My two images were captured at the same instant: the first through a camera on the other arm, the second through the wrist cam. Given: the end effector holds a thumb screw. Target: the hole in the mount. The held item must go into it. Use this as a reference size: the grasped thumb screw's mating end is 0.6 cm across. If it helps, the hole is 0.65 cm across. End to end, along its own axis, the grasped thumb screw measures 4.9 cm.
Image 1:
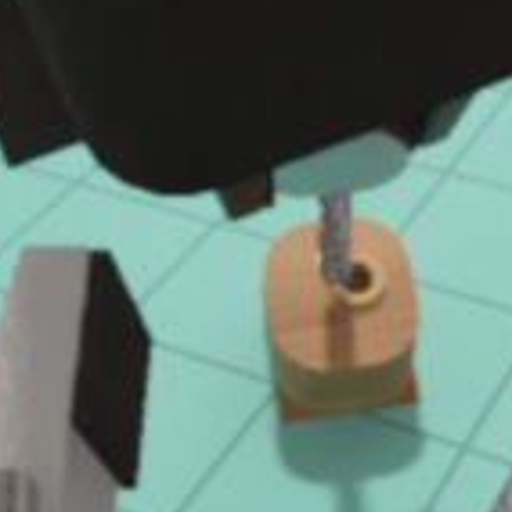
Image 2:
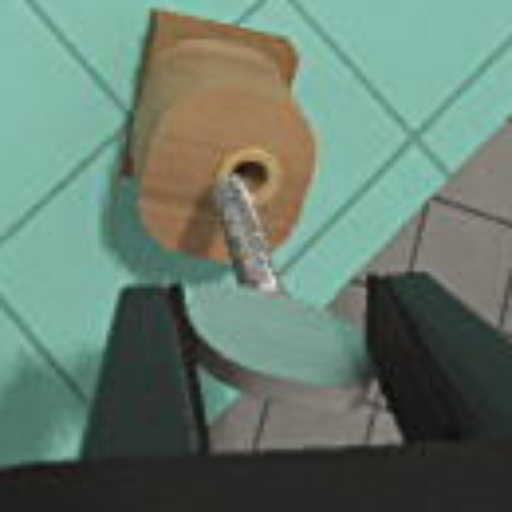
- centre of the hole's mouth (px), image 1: [356, 278]
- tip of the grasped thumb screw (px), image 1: [335, 274]
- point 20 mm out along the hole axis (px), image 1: [359, 229]
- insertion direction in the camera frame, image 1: [-0.04, 0.39, 0.92]
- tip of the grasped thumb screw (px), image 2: [229, 189]
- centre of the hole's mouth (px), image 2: [249, 179]
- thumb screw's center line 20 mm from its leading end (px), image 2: [249, 254]
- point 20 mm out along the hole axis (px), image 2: [272, 243]
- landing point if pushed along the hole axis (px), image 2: [225, 177]
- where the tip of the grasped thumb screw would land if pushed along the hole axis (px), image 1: [335, 283]

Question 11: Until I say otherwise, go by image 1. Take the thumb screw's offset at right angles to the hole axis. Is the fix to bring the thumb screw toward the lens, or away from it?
Away from the lens, 1.3 mm.

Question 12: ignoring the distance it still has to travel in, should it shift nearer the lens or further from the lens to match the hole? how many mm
further from the lens, 1.3 mm
